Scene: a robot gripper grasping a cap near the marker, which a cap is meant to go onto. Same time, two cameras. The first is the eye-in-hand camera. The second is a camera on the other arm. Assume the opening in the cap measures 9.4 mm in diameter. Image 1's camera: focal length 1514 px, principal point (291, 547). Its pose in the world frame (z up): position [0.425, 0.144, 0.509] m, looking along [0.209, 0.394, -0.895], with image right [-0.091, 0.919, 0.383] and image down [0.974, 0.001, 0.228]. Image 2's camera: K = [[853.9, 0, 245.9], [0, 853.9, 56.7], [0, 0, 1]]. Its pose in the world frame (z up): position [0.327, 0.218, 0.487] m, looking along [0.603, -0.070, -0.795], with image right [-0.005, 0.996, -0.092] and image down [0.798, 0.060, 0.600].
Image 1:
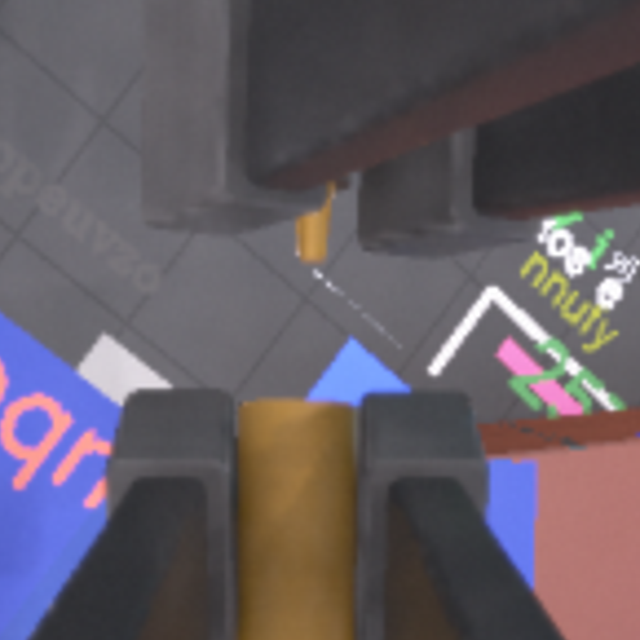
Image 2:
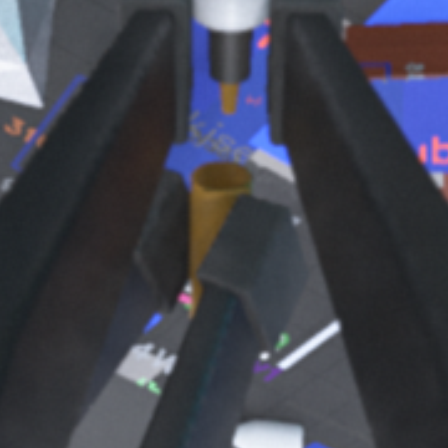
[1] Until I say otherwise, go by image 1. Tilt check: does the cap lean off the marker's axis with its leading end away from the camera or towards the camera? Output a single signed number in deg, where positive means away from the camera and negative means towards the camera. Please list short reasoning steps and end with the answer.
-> If it were straight, the cap would be seen about 85° from end-on
It's seen about 85° from end-on
Its back end leans 85 - 85 = 0°
Answer: 0
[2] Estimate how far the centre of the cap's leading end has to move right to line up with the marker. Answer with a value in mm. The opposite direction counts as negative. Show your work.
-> Leading end at (297, 404), marker at (312, 260)
Gap along the axis ≈ 14.2 mm
Pushed straight on, it lands at (297, 260)
Its miss has a component of 14.9 px left
Scale that way ≈ 10.14 px/mm
Offset = 14.9 / 10.14 = 1.5 mm
Answer: +1.5
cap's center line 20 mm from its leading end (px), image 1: (296, 606)
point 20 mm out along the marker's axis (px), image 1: (311, 463)
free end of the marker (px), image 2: (229, 111)
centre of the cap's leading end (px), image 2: (221, 175)
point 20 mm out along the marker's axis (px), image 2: (227, 204)
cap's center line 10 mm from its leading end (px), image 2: (220, 219)
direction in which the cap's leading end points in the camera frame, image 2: [0.03, -0.91, -0.41]
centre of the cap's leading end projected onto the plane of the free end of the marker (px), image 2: (222, 109)
